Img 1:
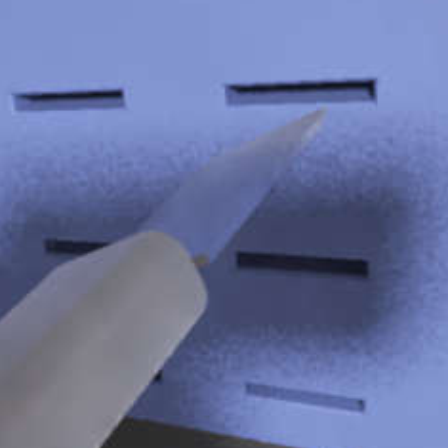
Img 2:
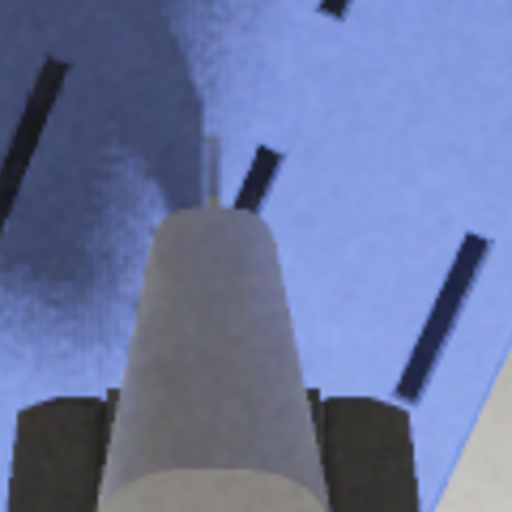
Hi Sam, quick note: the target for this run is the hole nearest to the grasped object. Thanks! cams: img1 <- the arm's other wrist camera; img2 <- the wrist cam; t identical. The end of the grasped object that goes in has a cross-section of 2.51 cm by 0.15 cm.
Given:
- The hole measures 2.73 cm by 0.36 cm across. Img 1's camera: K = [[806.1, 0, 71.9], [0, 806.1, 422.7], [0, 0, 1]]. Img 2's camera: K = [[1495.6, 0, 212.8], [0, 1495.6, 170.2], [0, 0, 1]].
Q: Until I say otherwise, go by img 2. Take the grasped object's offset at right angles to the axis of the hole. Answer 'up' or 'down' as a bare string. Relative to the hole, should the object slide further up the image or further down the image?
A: down

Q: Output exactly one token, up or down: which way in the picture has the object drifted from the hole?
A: up

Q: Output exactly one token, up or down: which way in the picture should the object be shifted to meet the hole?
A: down

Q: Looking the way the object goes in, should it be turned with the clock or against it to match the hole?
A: With it

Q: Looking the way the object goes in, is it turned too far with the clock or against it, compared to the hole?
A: Against it

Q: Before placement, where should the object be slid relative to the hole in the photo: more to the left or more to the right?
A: It should be slid more to the right.

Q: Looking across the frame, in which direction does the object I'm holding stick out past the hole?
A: To the left.
